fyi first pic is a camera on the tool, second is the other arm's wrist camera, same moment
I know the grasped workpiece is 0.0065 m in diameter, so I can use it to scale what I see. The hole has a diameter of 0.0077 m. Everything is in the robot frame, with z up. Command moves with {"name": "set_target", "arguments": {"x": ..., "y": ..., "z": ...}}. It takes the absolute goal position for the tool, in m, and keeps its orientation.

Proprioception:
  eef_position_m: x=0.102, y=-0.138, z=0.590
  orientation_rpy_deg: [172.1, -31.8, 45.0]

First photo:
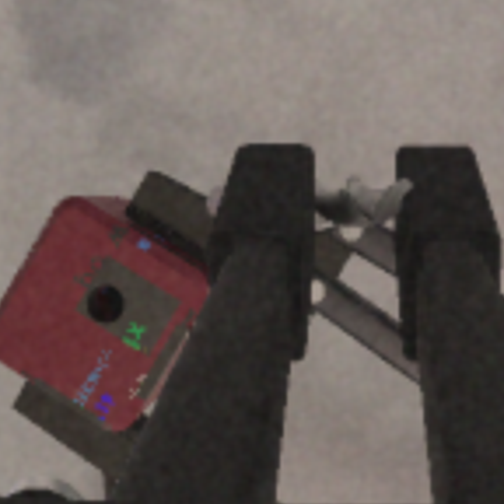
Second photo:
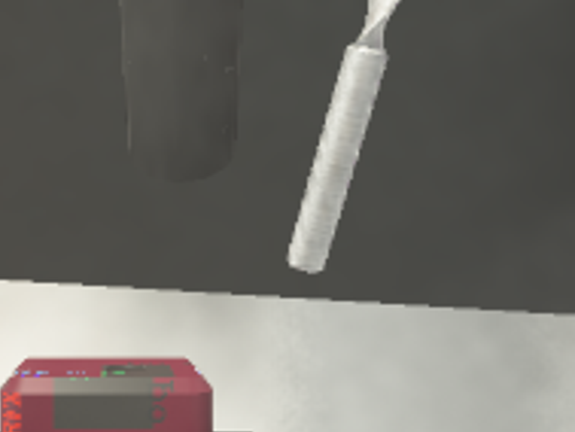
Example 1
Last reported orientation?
[172.1, -31.8, 45.0]
